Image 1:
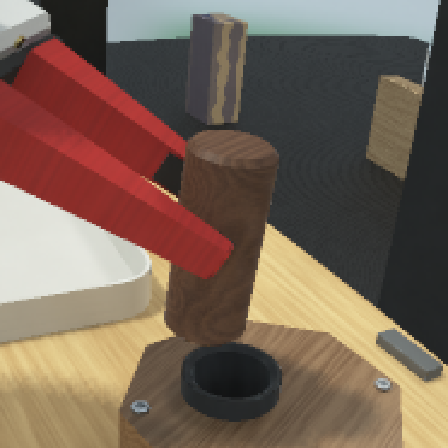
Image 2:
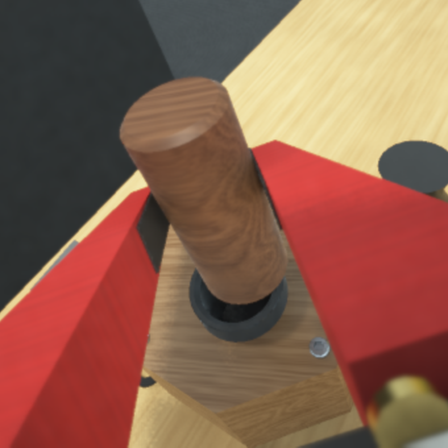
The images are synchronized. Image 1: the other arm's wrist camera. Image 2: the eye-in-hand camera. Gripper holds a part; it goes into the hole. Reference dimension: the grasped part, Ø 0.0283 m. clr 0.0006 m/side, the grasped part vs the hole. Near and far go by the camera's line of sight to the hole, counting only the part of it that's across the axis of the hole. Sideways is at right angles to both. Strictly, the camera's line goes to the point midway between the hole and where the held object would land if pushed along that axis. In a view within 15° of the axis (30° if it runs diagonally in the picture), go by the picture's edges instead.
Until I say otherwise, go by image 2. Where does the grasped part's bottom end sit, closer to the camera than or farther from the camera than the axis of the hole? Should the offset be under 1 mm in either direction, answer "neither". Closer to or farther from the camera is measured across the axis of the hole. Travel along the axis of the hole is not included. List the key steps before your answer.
Image 2: lower end at (246, 266), hole at (234, 282)
Image 1: lower end at (204, 325), hole at (232, 370)
Let g be the gap along the axis, d the offset away from image 2's camera, and s the offset to the right in image 2
s ≈ 6.1 mm
In image 2 it looks 2.2 mm out along the axis: 0.54 g + 0.84 d - 0.03 s = 2.2
In image 1 it looks 14.2 mm out along the axis: 0.81 g + 0.05 d - 0.59 s = 14.2
Solving: g = 22.7 mm, d = -11.8 mm
Final answer: closer

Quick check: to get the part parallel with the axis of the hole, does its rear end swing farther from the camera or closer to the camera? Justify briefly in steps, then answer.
If it were straight, the part would be seen about 34° from end-on
It's seen about 37° from end-on
Its rear end leans 37 - 34 = 3° farther from the camera, so its lower end points closer to the camera
Final answer: closer
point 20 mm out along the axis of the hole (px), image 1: (237, 324)
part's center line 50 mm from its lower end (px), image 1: (225, 193)
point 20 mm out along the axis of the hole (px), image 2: (219, 253)
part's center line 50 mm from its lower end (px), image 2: (194, 156)
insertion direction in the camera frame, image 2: [0.31, 0.72, 0.62]
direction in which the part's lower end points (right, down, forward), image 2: [0.32, 0.76, 0.57]
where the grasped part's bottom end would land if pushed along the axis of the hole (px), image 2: (262, 299)
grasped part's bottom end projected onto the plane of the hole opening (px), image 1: (199, 378)
